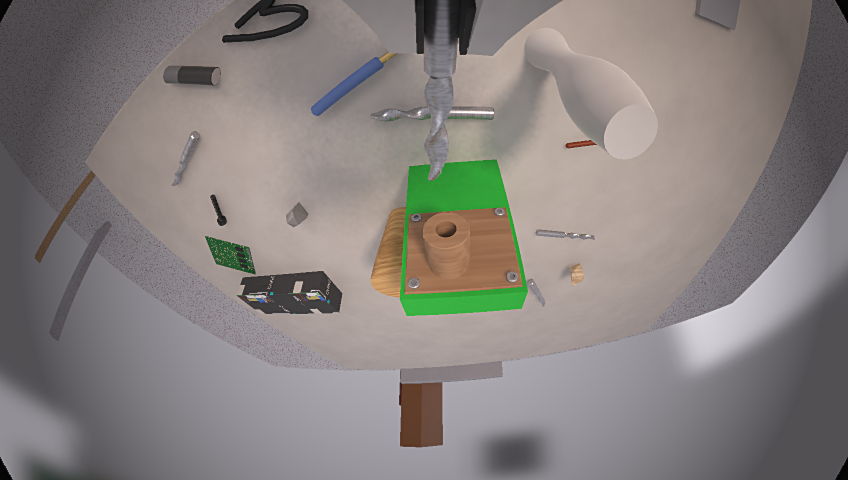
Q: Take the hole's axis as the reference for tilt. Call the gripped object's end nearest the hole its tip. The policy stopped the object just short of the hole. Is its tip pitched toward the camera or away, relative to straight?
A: Its tip is pitched away from the camera.
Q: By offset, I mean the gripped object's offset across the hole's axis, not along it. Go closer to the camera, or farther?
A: Farther.
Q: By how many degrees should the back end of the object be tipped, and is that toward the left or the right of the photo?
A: 7°, toward the left.
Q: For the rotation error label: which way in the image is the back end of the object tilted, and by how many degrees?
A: Right, 7°
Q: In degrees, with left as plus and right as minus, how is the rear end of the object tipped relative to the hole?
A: -7°
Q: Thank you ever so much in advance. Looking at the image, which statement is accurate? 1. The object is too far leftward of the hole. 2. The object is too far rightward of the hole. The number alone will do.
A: 1
